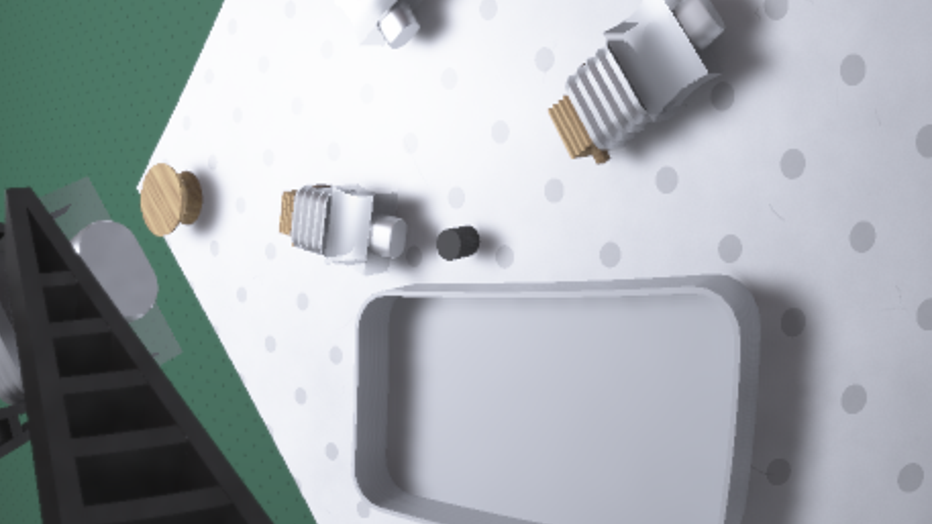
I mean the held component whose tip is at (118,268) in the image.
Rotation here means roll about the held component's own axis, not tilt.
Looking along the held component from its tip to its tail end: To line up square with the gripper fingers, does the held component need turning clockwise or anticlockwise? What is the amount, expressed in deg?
12 deg clockwise
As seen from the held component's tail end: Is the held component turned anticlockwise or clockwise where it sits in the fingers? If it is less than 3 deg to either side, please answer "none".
clockwise
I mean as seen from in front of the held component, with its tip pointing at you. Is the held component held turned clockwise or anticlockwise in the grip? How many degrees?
12 deg anticlockwise
